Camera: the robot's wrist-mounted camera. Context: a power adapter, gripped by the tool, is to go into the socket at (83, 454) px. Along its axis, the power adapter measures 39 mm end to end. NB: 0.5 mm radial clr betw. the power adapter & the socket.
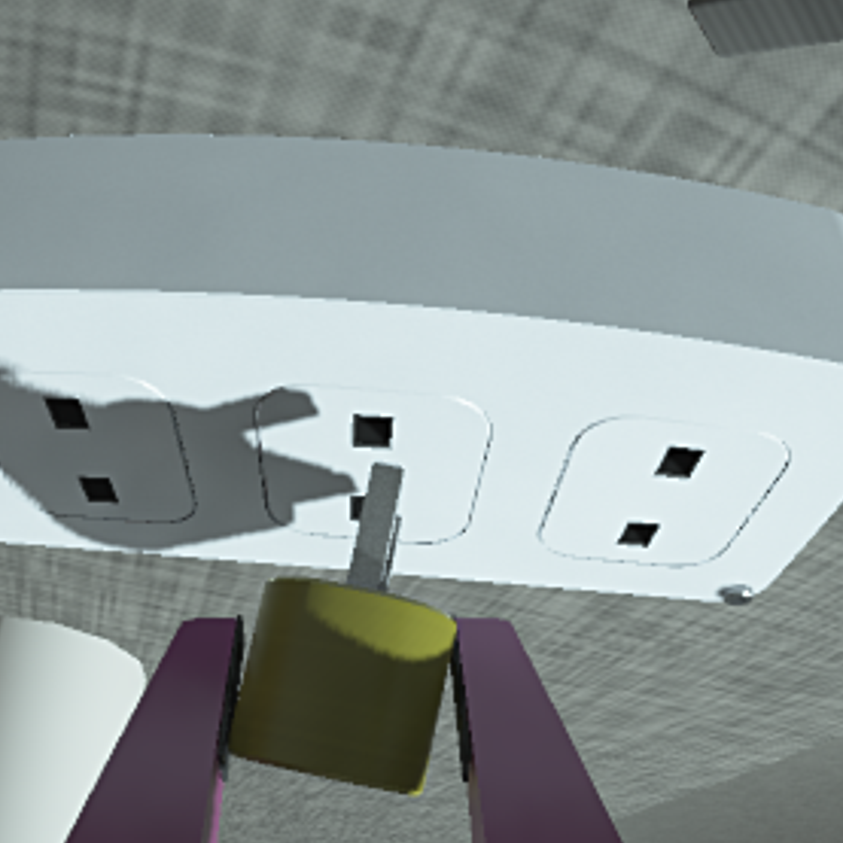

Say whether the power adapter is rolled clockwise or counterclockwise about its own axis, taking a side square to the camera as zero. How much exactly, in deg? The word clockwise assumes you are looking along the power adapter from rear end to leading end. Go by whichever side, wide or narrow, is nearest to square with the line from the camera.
3° counterclockwise

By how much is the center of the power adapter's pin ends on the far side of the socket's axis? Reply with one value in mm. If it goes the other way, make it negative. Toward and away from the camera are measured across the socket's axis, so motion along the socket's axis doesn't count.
-19.7

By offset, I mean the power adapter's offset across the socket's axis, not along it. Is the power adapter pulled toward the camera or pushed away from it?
pulled

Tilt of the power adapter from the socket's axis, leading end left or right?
Right

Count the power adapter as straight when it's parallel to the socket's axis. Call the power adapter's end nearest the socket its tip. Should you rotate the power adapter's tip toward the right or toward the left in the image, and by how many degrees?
Toward the left, 4°

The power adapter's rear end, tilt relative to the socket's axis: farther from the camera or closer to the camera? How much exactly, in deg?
16° farther
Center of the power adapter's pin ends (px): (389, 495)
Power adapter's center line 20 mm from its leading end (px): (358, 635)
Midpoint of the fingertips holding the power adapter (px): (346, 628)
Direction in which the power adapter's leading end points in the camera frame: [0.21, -0.96, 0.18]
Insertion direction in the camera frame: [0.08, -0.90, 0.43]
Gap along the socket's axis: 9.9 mm
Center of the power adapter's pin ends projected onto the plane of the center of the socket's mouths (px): (393, 437)
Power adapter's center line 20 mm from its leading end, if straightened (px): (378, 627)
